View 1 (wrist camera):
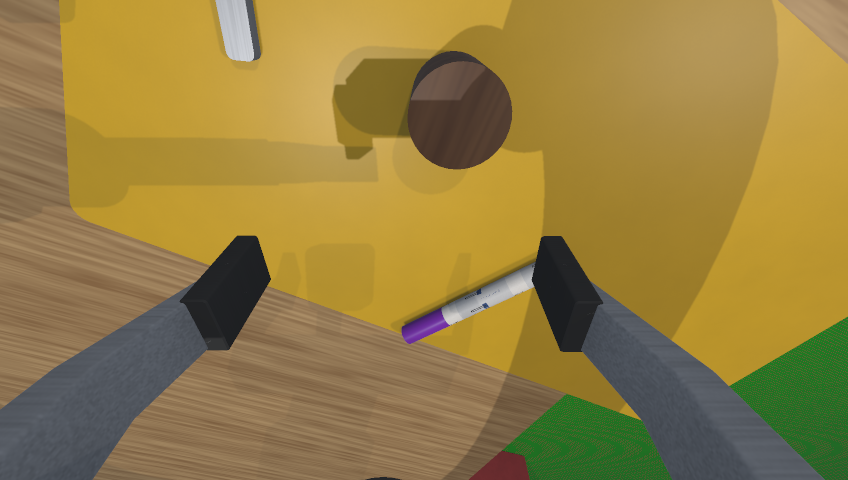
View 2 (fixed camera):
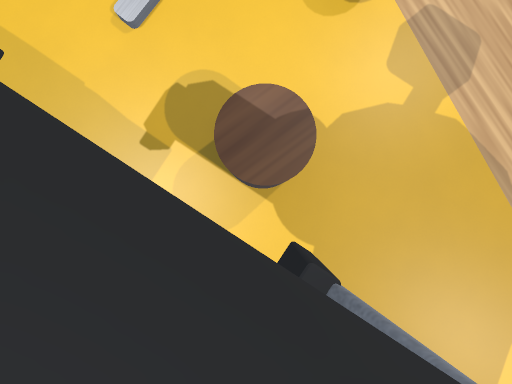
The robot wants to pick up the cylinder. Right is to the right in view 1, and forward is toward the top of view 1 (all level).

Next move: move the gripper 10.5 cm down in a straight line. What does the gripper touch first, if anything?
The table
